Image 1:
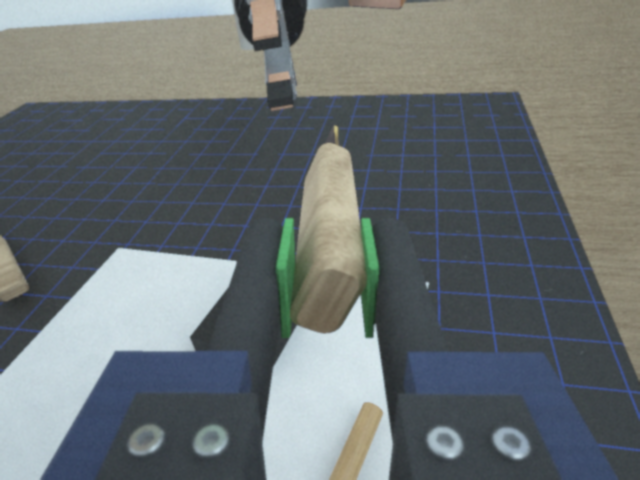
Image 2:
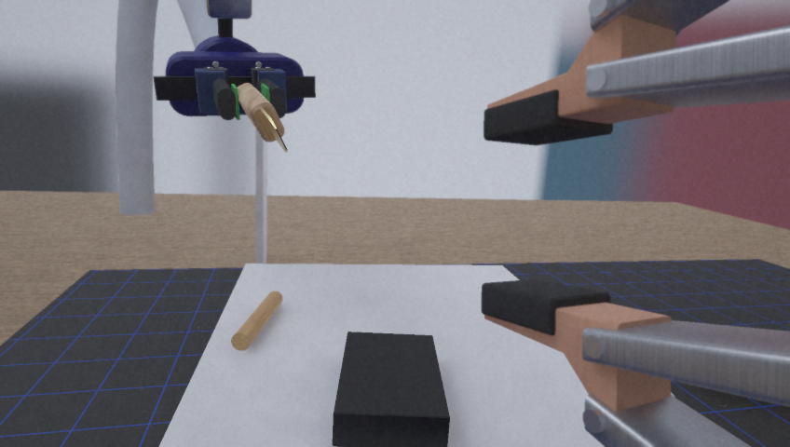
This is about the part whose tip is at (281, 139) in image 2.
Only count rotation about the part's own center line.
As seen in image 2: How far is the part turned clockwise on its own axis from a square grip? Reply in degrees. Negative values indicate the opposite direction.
-24

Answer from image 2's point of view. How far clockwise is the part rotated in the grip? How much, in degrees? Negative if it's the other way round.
-24

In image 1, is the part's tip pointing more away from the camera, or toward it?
away
